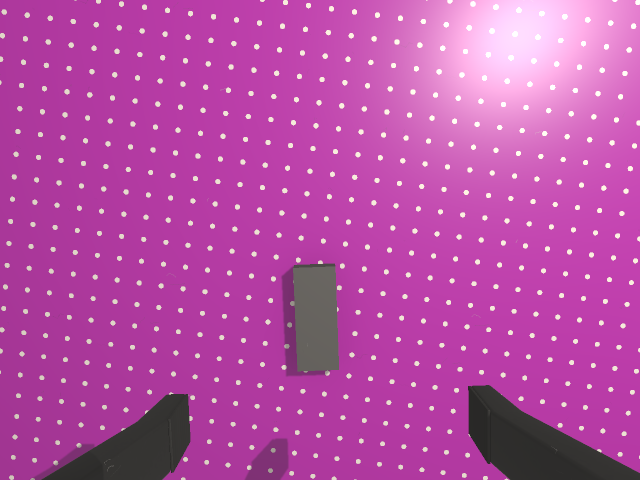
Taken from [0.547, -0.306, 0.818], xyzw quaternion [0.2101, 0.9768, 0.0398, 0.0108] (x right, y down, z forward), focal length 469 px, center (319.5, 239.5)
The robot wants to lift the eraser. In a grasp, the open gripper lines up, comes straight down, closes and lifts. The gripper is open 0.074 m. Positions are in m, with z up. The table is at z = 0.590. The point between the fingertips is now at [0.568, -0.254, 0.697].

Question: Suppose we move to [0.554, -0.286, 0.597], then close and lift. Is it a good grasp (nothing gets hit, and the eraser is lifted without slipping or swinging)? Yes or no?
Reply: No

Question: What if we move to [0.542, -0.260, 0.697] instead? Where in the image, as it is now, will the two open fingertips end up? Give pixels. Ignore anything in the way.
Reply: [269, 356] and [551, 347]

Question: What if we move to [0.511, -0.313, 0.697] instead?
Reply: [293, 120] and [588, 110]

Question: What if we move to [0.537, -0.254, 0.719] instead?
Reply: [293, 405] and [634, 395]
